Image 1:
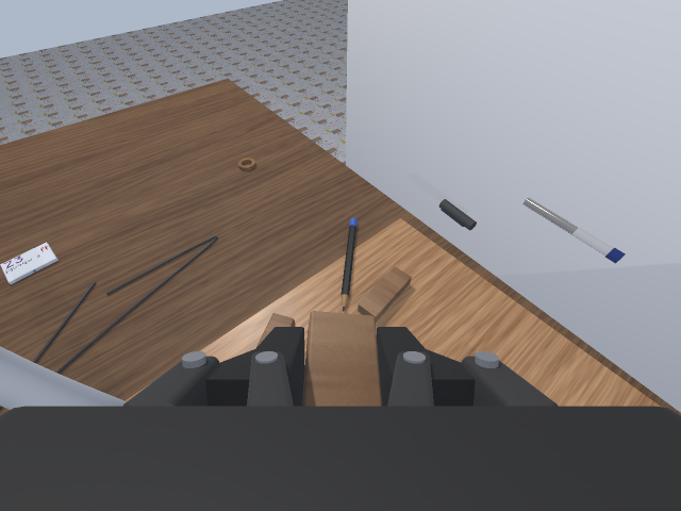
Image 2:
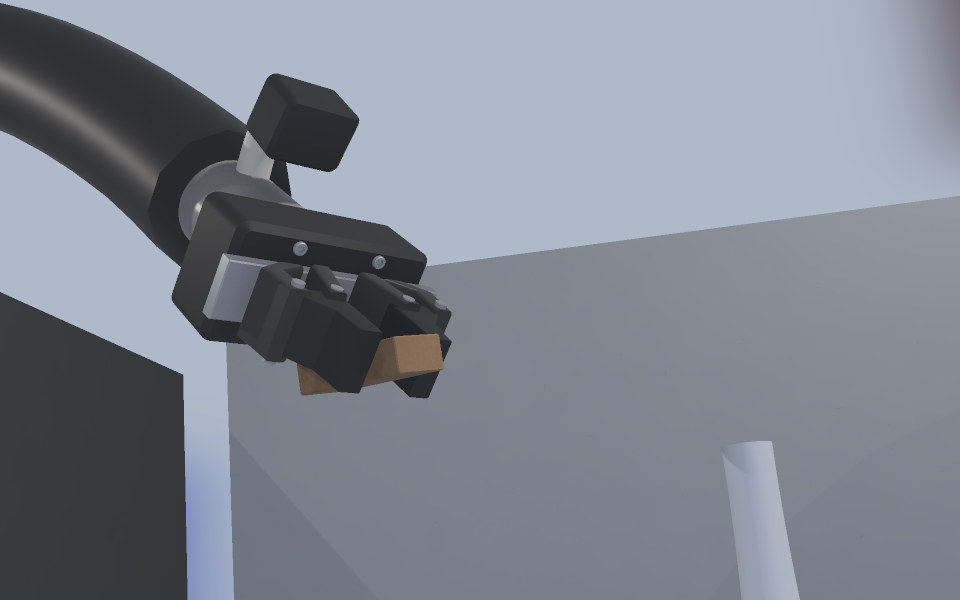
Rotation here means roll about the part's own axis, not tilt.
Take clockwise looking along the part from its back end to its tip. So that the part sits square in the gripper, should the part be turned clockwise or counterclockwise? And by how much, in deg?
Counterclockwise, 8°

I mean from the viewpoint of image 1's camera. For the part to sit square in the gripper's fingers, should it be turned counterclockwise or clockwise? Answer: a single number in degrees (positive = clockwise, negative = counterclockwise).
-8

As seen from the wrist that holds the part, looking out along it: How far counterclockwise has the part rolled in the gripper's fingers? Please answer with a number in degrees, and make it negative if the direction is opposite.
-8
